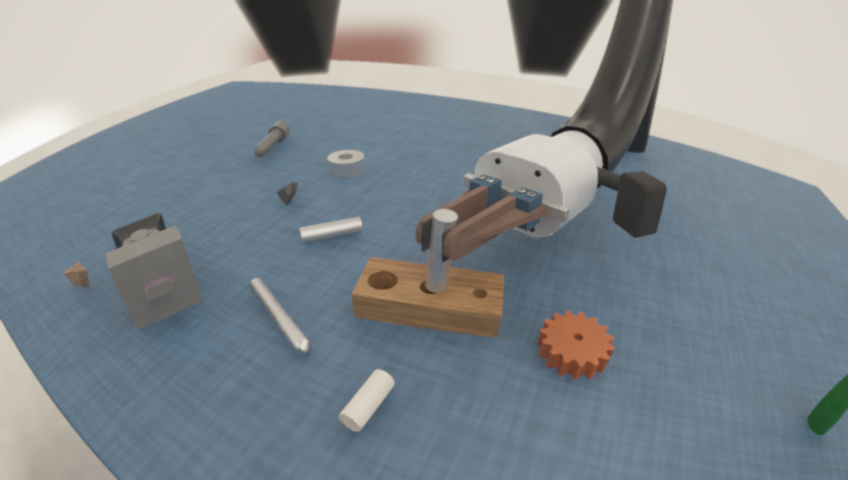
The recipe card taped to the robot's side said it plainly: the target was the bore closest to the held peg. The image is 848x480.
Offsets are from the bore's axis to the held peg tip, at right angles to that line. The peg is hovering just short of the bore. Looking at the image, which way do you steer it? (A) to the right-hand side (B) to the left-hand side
B
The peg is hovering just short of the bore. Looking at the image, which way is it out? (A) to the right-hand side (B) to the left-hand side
A
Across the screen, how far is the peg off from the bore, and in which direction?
4 mm to the right
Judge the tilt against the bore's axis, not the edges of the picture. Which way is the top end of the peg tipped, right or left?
It's tipped right.
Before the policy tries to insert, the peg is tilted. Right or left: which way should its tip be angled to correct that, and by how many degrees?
Right, 3.6 degrees
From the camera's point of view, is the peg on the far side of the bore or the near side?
The near side
